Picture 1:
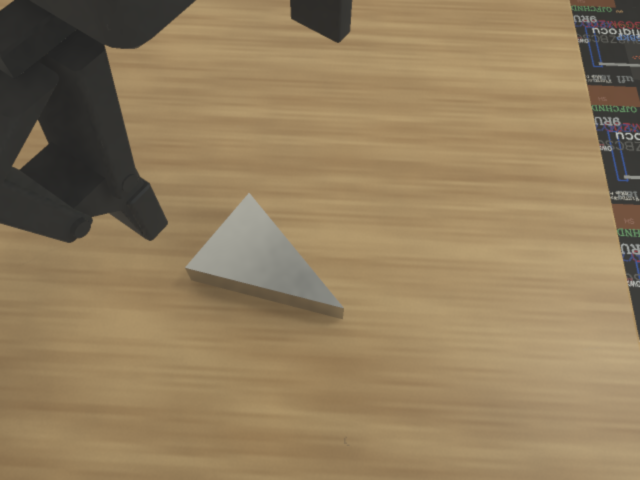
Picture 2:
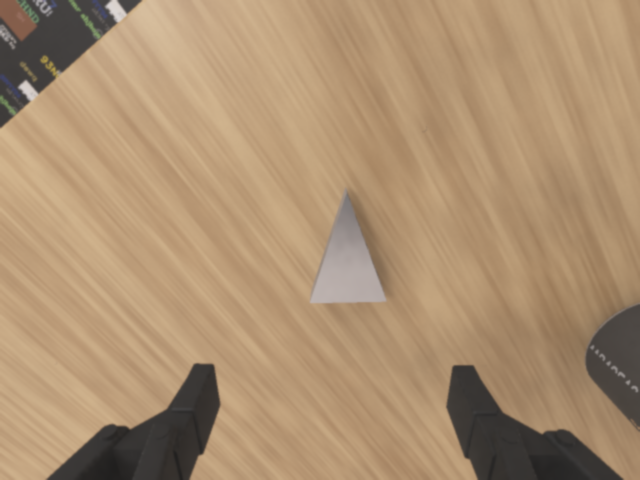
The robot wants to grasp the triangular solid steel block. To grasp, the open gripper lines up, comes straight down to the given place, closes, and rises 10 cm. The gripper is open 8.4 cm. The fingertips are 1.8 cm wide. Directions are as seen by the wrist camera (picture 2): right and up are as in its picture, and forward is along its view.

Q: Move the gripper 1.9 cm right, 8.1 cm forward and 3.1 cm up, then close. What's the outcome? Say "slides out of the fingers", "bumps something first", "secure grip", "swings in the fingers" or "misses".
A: secure grip

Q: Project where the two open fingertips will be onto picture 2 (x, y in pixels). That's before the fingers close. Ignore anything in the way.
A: (288, 278) and (432, 278)
